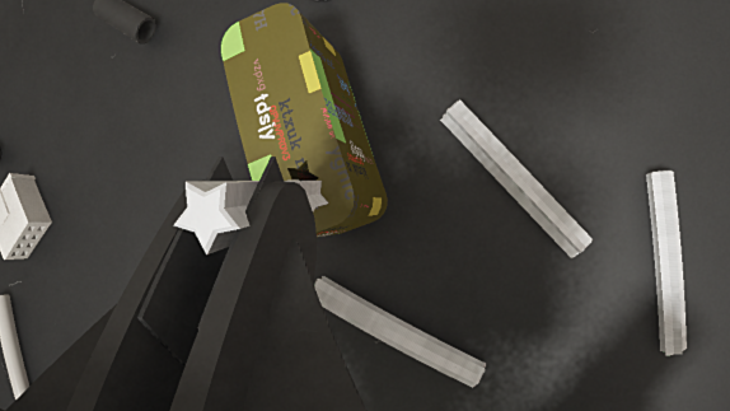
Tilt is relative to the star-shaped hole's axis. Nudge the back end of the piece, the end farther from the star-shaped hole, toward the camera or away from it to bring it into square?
Away from it

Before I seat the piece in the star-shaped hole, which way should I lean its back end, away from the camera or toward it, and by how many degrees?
Away from the camera, by 9 degrees.

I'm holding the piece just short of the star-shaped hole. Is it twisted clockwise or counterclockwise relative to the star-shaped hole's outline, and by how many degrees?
Clockwise, 21 degrees.

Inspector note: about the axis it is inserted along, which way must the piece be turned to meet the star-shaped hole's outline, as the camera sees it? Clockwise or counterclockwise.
counterclockwise

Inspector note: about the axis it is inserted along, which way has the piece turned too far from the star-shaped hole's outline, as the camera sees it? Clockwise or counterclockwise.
clockwise

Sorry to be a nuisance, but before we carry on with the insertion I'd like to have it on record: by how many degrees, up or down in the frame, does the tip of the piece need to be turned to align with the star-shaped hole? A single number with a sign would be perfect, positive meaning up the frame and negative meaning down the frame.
-3°

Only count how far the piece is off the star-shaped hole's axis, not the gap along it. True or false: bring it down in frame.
False

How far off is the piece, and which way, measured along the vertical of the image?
3.9 mm toward the bottom

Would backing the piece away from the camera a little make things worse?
No

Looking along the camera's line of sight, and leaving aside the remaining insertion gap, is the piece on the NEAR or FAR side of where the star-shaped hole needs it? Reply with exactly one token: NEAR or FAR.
NEAR
